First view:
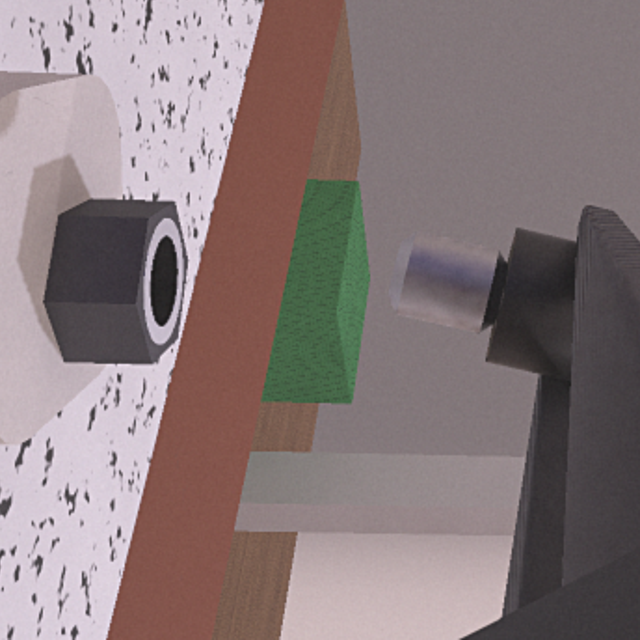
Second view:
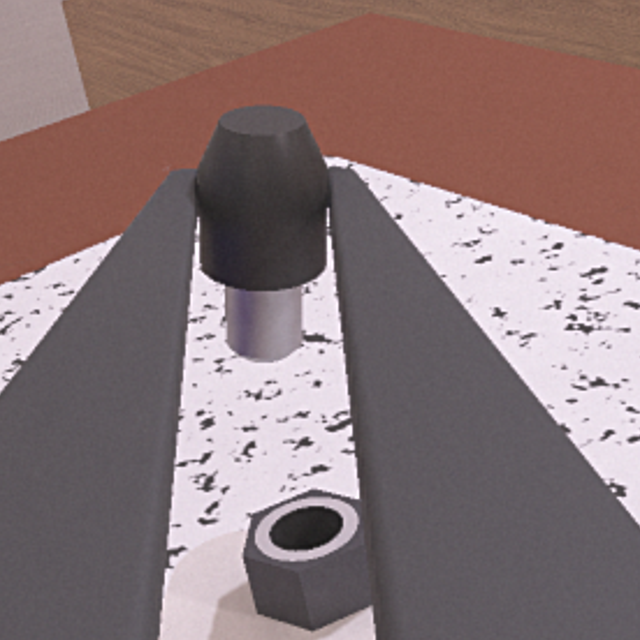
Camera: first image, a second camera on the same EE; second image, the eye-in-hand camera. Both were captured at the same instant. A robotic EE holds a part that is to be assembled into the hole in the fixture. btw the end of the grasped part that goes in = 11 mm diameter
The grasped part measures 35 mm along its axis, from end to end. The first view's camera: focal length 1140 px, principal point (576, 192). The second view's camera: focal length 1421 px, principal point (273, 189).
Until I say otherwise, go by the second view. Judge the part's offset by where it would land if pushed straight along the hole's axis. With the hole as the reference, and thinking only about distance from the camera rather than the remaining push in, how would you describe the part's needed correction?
Closer to the camera
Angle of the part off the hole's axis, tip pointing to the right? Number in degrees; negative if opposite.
-11
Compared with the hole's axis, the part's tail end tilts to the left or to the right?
right
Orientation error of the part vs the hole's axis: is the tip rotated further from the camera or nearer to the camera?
further
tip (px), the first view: (395, 269)
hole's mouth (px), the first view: (164, 280)
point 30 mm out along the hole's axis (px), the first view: (407, 287)
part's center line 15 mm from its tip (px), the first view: (508, 296)
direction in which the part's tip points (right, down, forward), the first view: [-0.97, -0.23, -0.07]
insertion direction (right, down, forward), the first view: [-1.00, -0.03, -0.05]
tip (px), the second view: (264, 349)
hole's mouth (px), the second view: (306, 528)
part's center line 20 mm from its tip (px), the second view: (263, 223)
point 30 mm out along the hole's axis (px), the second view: (264, 351)
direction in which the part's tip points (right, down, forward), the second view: [0.01, 0.92, 0.39]
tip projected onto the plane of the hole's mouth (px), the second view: (302, 511)
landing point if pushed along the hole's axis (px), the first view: (175, 263)
